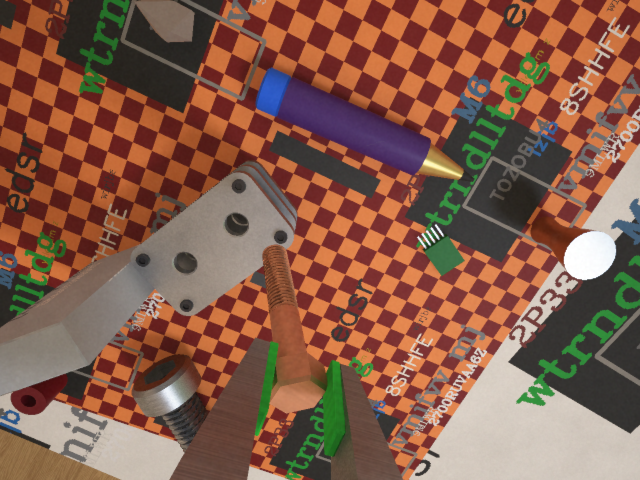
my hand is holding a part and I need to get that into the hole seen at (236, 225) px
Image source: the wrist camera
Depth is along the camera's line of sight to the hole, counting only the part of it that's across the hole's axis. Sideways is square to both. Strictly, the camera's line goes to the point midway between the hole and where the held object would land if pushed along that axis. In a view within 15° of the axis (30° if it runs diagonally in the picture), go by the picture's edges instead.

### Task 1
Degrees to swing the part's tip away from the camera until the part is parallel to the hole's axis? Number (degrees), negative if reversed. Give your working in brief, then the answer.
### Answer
Tip at (274, 253)
30 mm back along its center line: (286, 327)
If it were straight, that would be at (262, 296)
The difference has a component of 23.3 px away from the camera
At about 3.62 px/mm, that's 23.3 / 3.62 = 6.4 mm
Its tail end leans asin(6.4 / 30) = 12° that way, so its tip points toward the camera
So: 12
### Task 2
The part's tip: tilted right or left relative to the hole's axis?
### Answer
Left
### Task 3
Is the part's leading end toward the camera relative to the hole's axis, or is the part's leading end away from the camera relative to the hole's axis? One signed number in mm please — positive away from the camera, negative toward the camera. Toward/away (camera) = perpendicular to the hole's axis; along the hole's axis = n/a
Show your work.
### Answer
Tip at (274, 253), hole at (236, 225)
Gap along the axis ≈ 37.2 mm
Pushed straight in, it lands at (283, 221)
Its miss has a component of 23.4 px toward the camera
Scale that way ≈ 2.4 px/mm
Offset = 23.4 / 2.4 = 9.8 mm
So: -9.8
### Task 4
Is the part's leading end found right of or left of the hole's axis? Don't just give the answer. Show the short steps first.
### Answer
Tip at (274, 253), hole at (236, 225)
Gap along the axis ≈ 37.2 mm
Pushed straight in, it lands at (283, 221)
Its miss has a component of 41.4 px right
Scale that way ≈ 2.55 px/mm
Offset = 41.4 / 2.55 = 16.2 mm
So: Right
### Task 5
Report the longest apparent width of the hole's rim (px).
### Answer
24 px
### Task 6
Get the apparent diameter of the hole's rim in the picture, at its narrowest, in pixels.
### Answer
22 px
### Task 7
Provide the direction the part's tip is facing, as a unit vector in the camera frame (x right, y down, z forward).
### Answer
[-0.20, -0.60, 0.77]
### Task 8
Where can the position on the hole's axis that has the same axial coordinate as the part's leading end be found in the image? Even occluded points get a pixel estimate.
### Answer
(214, 258)
